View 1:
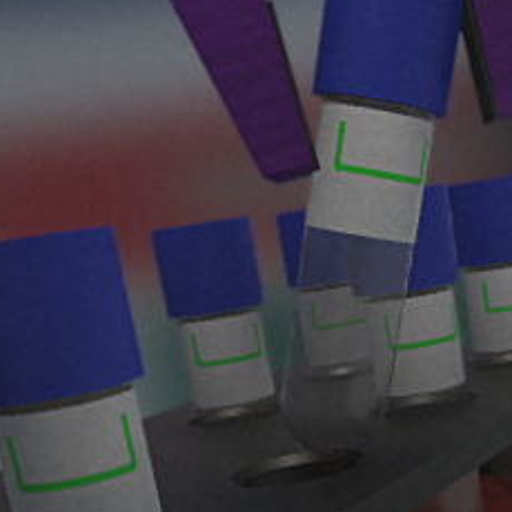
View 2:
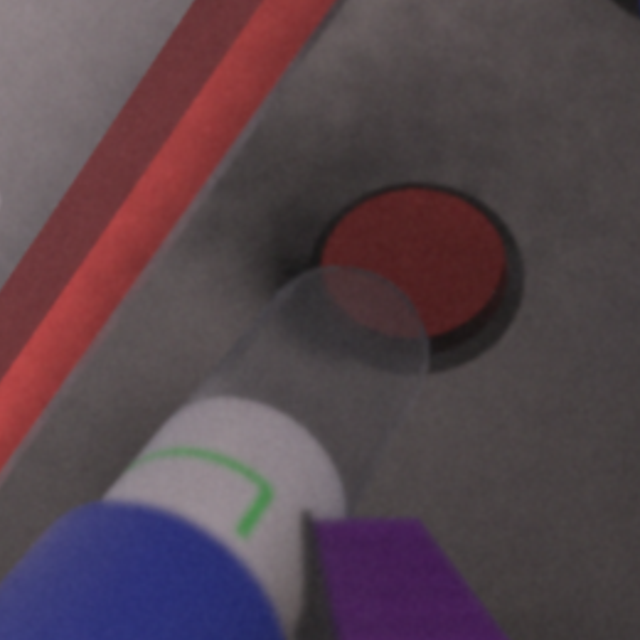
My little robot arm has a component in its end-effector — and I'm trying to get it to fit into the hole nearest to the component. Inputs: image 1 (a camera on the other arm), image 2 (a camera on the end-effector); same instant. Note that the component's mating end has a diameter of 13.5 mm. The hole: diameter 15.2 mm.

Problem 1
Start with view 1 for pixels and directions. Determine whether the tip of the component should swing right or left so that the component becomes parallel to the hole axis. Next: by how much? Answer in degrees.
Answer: Right, 18.1°

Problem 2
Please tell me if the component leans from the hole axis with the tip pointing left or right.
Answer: Left

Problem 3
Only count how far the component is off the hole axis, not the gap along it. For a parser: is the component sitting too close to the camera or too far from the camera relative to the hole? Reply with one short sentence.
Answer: It is too far from the camera.
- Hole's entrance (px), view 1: (297, 467)
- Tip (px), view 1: (326, 453)
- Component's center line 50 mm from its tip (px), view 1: (388, 42)
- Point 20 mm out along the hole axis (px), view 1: (268, 309)
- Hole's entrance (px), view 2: (414, 281)
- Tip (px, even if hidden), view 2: (365, 317)
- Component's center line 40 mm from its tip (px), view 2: (173, 596)
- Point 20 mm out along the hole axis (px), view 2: (433, 410)
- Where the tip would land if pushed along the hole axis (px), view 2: (364, 313)
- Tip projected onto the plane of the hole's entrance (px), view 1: (327, 457)

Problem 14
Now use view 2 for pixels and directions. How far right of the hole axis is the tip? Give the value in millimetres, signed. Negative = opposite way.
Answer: -4

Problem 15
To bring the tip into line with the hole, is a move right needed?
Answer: Yes
